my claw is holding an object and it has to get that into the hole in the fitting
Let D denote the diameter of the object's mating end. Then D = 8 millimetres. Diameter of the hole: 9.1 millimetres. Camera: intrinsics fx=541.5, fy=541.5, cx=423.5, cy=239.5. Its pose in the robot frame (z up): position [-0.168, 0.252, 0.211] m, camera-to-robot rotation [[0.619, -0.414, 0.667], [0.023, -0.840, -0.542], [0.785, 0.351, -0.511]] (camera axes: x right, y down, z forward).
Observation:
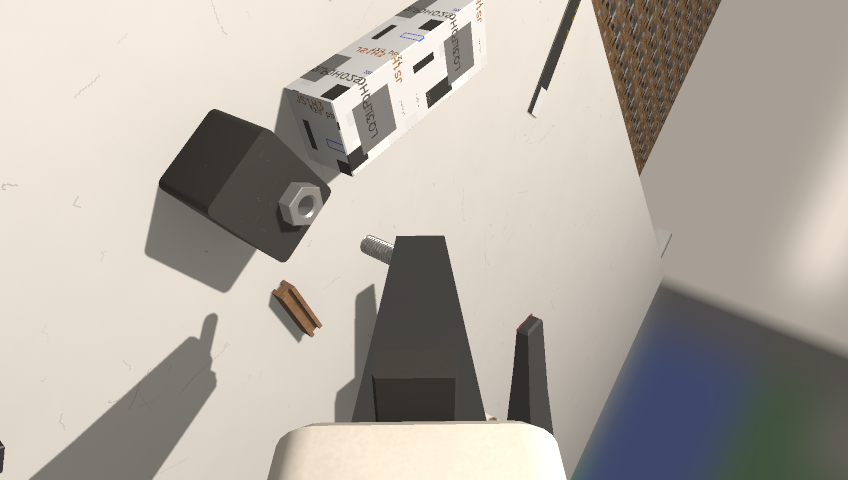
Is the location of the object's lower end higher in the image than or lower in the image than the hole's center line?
Lower

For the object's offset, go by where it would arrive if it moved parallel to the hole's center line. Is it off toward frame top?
No

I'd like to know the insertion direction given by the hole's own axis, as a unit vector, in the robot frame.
[0.00, 0.00, -1.00]

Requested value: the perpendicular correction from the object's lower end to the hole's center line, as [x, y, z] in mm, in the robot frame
[4.6, 0.2, 0.0]

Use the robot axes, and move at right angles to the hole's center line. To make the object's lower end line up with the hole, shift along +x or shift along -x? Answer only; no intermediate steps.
+x

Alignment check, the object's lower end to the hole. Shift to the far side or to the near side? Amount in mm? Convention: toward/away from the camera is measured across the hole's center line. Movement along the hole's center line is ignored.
3 mm to the far side

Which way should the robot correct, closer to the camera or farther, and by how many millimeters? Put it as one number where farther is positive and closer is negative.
+3 mm

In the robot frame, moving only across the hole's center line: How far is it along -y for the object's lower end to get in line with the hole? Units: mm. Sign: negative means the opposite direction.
0

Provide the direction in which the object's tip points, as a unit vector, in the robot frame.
[0.01, -0.03, -1.00]

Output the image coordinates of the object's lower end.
[366, 243]

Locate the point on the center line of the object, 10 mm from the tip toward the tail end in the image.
[385, 252]

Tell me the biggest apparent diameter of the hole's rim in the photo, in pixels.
20

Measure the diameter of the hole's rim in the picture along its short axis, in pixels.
14

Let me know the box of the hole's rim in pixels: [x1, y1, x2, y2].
[299, 196, 314, 216]

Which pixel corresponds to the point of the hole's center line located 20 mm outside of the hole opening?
[339, 221]

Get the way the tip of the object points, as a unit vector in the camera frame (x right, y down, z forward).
[-0.78, -0.33, 0.53]

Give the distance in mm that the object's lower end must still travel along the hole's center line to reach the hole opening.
40 mm

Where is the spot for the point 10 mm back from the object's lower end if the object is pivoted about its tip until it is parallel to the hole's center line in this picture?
[385, 252]

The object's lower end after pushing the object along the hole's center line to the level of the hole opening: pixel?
[299, 210]

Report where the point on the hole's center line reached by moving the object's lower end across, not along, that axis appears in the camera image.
[374, 238]
